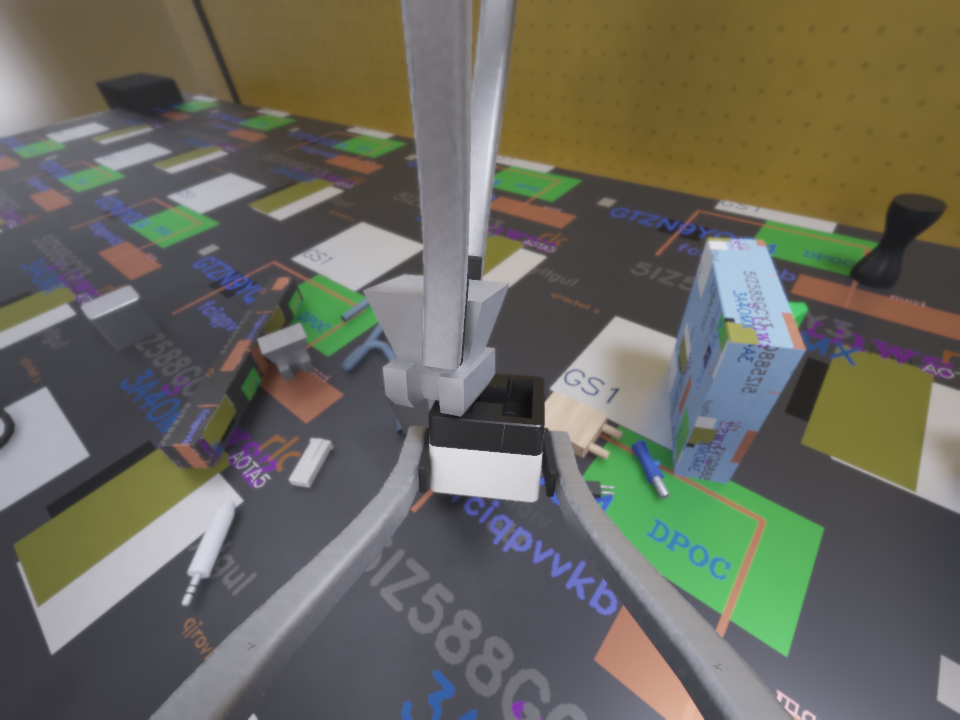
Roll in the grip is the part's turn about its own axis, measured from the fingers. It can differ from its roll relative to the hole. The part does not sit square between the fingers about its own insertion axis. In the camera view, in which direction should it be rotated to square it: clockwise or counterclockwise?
Counterclockwise
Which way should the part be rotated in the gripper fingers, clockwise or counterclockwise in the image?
Counterclockwise
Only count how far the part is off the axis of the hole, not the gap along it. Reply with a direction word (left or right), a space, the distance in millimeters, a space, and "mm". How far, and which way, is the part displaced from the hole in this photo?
left 13.4 mm
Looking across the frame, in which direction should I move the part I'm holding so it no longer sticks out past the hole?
To the right.
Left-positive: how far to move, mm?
-13.4 mm
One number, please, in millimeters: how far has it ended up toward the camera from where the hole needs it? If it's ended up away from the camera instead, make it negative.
+3.1 mm
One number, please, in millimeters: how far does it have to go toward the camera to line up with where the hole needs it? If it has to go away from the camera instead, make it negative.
-3.1 mm
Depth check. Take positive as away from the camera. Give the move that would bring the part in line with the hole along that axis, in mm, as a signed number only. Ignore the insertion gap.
+3.1
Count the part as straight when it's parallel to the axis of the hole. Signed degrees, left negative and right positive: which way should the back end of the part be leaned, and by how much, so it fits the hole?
+2°
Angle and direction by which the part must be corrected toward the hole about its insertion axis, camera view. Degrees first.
14° counterclockwise
